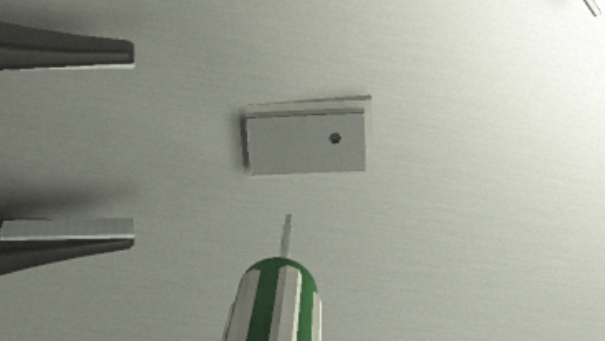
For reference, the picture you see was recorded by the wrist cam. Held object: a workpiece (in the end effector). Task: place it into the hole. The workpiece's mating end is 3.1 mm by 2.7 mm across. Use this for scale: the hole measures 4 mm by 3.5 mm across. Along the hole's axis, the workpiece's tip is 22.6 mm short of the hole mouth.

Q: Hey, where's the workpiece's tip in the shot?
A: x=289, y=218

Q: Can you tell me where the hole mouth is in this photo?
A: x=334, y=138

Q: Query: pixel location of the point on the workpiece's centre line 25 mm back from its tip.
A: x=284, y=246

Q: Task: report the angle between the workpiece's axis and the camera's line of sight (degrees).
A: 17

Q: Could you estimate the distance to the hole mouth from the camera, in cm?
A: 27.5 cm

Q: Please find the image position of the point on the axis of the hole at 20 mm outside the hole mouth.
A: x=336, y=161

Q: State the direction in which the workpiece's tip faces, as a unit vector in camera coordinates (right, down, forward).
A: [0.02, -0.36, 0.93]

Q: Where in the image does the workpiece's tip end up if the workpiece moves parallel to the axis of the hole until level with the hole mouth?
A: x=291, y=188

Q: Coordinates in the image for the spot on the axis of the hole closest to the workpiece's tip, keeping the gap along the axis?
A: x=336, y=164

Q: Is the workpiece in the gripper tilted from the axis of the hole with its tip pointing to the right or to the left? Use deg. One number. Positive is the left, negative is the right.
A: -1

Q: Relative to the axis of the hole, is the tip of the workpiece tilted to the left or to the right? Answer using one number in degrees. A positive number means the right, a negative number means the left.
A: 1

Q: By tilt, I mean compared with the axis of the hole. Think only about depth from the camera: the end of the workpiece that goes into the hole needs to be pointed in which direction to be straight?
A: Toward the camera

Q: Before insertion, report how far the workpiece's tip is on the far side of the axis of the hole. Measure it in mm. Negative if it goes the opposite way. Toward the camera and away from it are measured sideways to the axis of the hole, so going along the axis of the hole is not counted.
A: 17

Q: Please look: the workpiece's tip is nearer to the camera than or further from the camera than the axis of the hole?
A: further

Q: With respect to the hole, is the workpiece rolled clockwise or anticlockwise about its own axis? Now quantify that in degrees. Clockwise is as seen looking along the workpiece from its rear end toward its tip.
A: Unclear from this view: probably between 9° clockwise and 31° anticlockwise. A closer look or another angle would help.

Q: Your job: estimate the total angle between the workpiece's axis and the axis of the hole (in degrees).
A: 7
